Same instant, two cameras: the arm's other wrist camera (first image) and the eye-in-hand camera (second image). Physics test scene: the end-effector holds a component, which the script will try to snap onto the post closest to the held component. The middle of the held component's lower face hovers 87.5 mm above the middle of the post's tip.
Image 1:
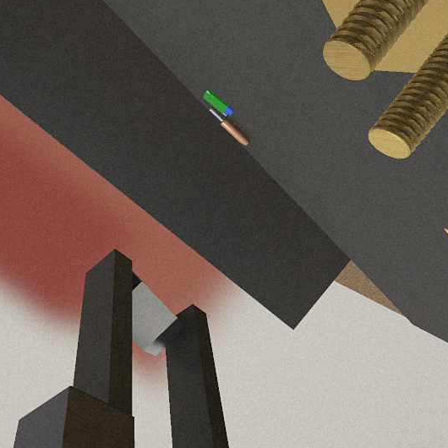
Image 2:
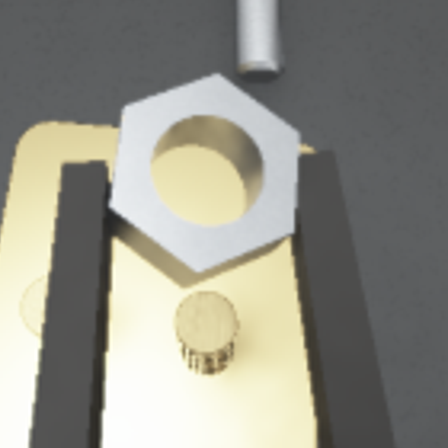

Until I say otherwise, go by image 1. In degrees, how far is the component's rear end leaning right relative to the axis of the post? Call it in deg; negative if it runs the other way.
-8
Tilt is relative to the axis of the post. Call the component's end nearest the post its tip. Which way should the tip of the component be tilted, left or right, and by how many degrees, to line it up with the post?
Left, 8 degrees
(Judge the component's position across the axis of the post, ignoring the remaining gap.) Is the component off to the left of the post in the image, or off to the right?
It's off to the left.
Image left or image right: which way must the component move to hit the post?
Image right
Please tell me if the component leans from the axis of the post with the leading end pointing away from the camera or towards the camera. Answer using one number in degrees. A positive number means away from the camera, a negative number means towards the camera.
6
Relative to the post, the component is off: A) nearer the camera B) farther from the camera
B
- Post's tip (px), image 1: (344, 62)
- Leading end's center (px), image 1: (154, 293)
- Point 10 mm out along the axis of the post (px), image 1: (322, 90)
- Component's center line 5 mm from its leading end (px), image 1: (143, 304)
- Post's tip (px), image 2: (206, 321)
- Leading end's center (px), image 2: (193, 195)
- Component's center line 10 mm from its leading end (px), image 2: (203, 176)
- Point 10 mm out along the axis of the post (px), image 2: (205, 315)
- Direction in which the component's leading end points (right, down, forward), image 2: [-0.15, 0.35, 0.93]
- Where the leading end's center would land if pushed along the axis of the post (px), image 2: (200, 297)
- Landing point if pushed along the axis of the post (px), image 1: (332, 66)
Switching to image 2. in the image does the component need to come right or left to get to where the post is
right
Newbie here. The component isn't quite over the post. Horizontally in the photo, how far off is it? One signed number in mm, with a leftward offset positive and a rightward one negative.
+1.4 mm
